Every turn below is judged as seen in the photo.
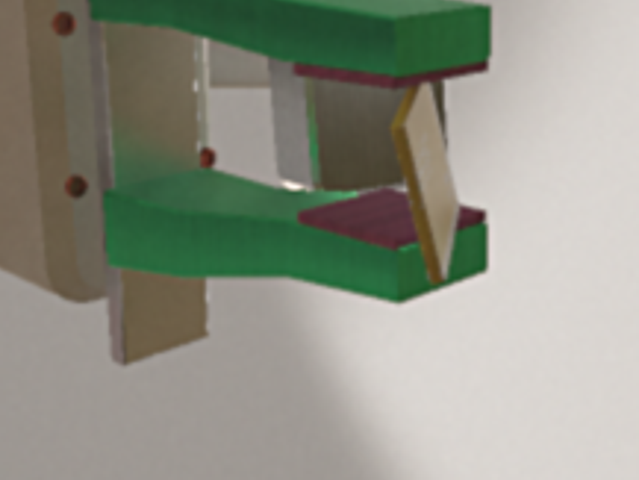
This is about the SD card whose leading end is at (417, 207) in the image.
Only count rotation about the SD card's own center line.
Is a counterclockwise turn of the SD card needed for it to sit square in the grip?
no

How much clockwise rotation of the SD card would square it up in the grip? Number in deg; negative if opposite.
13

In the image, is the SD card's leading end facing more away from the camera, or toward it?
toward
